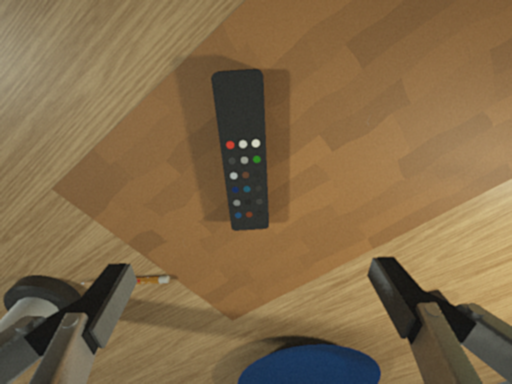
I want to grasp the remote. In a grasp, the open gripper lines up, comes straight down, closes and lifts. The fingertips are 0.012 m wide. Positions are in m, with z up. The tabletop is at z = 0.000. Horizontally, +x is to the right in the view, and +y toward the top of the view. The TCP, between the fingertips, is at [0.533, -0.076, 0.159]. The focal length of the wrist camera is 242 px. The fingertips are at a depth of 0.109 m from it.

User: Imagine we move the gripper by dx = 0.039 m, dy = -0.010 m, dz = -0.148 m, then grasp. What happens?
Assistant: A finger hits the remote on the way in.

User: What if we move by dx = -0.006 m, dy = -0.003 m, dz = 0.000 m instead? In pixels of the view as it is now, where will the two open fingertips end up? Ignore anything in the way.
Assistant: [123, 277] and [354, 271]

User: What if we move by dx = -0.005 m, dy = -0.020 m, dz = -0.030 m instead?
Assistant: [154, 256] and [331, 252]
